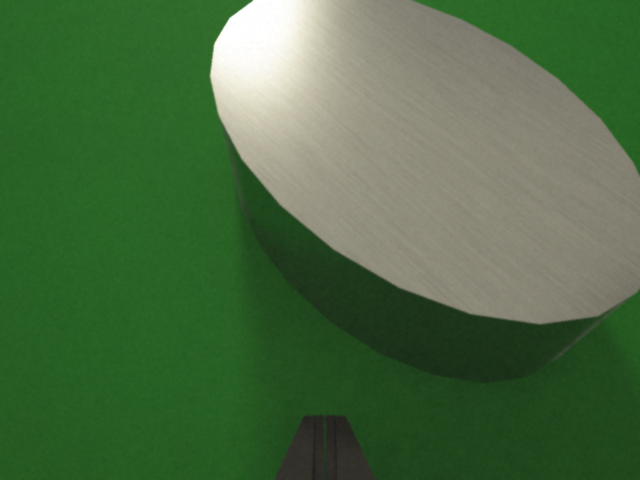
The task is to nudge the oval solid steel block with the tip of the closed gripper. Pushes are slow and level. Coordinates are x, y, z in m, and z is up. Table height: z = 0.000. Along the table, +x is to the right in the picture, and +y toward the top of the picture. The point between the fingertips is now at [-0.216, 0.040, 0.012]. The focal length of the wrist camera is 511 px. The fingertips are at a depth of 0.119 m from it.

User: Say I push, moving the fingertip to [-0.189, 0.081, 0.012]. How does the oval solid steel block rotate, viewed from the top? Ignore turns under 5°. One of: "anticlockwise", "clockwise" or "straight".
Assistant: anticlockwise

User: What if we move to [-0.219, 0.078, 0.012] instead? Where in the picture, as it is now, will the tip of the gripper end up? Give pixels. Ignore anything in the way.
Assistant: [312, 277]
